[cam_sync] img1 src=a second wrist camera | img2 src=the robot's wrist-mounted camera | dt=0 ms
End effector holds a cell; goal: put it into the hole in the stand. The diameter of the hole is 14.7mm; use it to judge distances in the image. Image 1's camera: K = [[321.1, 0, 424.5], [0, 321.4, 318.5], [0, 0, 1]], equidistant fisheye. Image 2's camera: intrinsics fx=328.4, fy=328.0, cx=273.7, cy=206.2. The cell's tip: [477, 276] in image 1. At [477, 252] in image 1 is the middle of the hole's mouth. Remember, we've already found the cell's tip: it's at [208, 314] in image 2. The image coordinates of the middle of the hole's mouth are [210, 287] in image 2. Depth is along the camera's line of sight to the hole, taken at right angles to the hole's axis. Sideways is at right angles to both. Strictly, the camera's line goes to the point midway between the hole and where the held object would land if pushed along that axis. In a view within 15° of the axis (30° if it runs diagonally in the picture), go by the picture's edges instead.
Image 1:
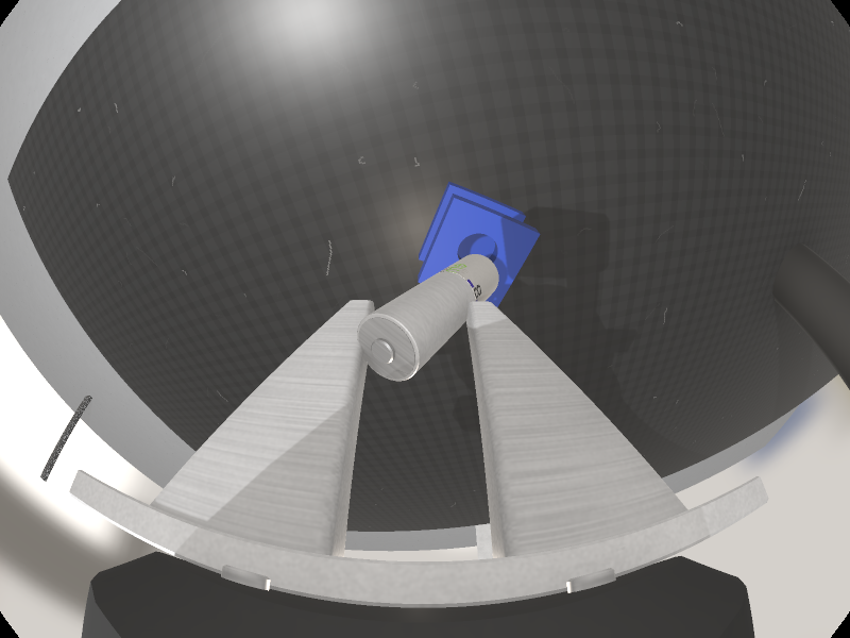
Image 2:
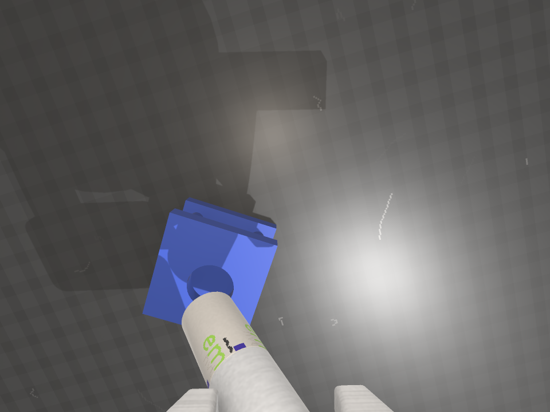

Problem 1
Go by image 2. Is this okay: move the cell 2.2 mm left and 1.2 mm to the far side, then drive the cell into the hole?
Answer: No. Tilt the cell's rear end 30.7 degrees left, pivoting on its tip. Then make that move, and slide it straight in.
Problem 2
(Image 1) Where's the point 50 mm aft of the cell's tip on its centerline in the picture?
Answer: [385, 349]
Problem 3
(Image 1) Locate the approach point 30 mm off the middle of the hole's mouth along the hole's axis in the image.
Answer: [492, 299]
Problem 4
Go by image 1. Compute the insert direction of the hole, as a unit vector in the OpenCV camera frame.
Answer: [0.00, -0.61, 0.79]
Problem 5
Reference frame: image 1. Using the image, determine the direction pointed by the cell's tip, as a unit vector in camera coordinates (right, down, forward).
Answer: [0.48, -0.38, 0.79]
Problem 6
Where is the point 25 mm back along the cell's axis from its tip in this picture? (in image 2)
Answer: [249, 388]
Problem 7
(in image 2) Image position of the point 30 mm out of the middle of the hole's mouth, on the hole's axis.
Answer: [186, 347]
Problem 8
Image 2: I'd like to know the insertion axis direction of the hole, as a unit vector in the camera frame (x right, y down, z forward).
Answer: [-0.01, -0.21, 0.98]
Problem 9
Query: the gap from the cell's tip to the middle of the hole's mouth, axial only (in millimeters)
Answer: 16.7 mm
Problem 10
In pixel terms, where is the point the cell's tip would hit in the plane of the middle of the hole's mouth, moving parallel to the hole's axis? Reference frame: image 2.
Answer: [218, 286]
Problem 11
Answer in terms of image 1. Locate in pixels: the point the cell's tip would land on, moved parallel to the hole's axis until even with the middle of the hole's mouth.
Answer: [470, 252]
